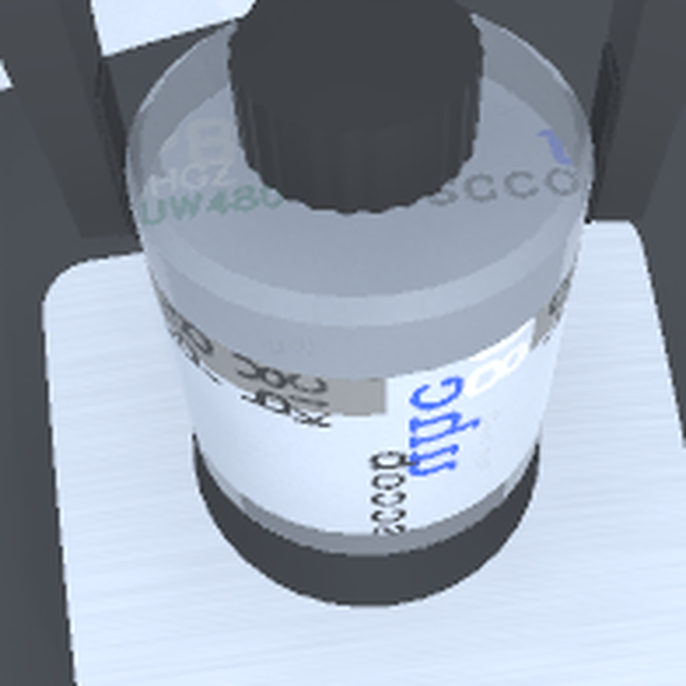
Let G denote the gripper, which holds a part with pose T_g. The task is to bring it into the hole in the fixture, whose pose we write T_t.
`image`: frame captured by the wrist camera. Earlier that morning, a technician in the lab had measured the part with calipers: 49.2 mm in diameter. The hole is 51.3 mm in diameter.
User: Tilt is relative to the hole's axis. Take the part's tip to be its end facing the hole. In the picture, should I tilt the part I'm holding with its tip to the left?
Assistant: Yes
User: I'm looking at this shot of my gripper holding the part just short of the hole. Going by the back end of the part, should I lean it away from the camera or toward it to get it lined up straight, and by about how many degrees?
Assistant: Toward the camera, 12°
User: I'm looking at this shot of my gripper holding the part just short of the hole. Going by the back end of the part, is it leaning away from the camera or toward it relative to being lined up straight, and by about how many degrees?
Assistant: Away from the camera, 12°
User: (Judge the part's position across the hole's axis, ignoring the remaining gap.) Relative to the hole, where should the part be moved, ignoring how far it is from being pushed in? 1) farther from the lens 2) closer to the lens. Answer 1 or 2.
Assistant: 2
